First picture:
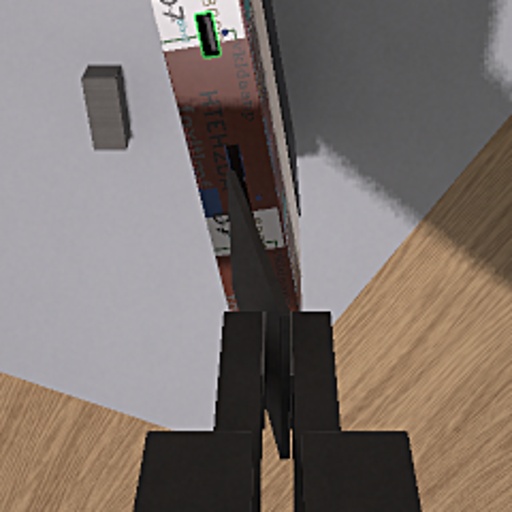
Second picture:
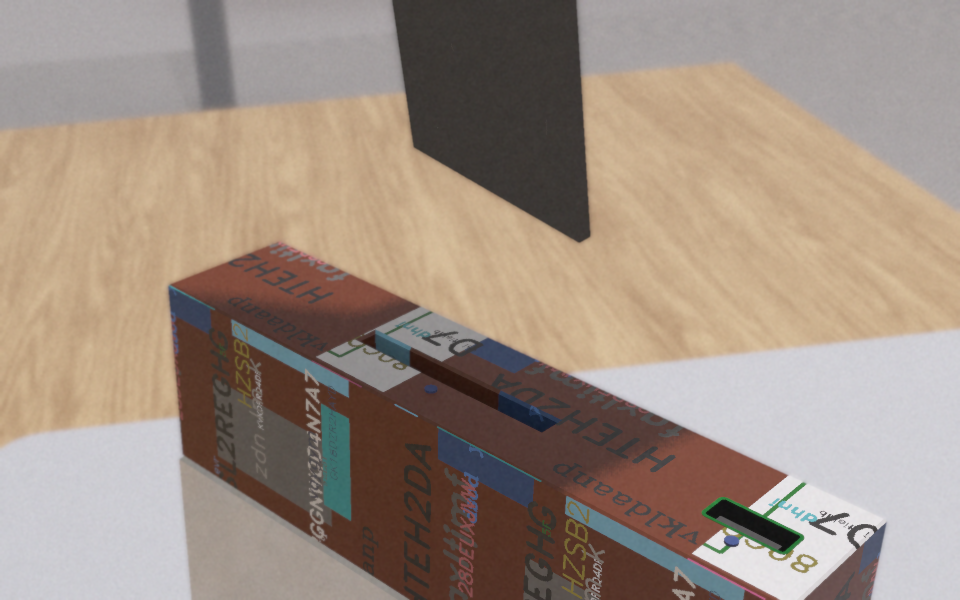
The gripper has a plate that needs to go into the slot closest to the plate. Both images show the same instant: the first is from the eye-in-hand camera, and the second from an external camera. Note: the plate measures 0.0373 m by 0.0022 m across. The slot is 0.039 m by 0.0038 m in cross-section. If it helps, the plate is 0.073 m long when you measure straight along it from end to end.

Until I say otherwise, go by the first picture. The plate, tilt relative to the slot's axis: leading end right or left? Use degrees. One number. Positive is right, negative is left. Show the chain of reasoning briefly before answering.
Leading end at (233, 231)
50 mm back along its center line: (264, 327)
If it were straight, that would be at (221, 338)
The difference has a component of 41.6 px right
At about 4.37 px/mm, that's 41.6 / 4.37 = 9.5 mm
Its back end leans asin(9.5 / 50) = 11° that way, so its leading end points left
So: -11
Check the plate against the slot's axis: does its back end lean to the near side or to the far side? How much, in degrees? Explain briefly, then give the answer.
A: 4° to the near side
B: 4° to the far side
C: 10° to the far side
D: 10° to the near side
Leading end at (233, 231)
50 mm back along its center line: (264, 327)
If it were straight, that would be at (221, 338)
The difference has a component of 11.7 px to the near side
At about 3.46 px/mm, that's 11.7 / 3.46 = 3.4 mm
Its back end leans asin(3.4 / 50) = 4° that way, so its leading end points to the far side
So: A
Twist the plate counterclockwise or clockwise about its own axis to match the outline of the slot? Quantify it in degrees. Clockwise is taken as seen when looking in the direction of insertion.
Counterclockwise, 10°
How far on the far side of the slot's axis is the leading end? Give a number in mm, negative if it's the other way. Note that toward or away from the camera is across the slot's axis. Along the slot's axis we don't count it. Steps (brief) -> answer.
The first picture: leading end at (233, 231), slot at (243, 199)
The second picture: leading end at (496, 190), slot at (453, 377)
Let g be the gap along the axis, d the offset away from the first picture's camera, and s the offset to the right in the first picture
s ≈ -2.2 mm
In the first picture it looks 9.3 mm out along the axis: 0.45 g + 0.89 d + 0.01 s = 9.3
In the second picture it looks 26.8 mm out along the axis: 0.86 g + 0.44 d - 0.27 s = 26.8
Solving: g = 33.9 mm, d = -6.7 mm
So: -6.7
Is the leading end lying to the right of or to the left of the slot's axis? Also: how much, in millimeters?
Left, 2.2 mm
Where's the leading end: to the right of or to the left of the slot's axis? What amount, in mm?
Left, 2.2 mm
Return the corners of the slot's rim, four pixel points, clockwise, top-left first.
(225, 146), (237, 144), (259, 248), (248, 249)
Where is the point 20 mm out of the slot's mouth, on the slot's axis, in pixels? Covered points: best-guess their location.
(240, 228)
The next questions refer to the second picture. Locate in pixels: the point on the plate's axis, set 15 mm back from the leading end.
(486, 97)
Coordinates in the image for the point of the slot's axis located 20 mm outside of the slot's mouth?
(456, 263)
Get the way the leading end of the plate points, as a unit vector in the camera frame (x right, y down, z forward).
[0.10, 0.80, 0.60]
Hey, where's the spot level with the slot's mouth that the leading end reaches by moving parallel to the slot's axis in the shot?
(489, 394)
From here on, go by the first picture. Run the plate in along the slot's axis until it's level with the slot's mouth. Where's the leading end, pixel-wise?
(238, 180)
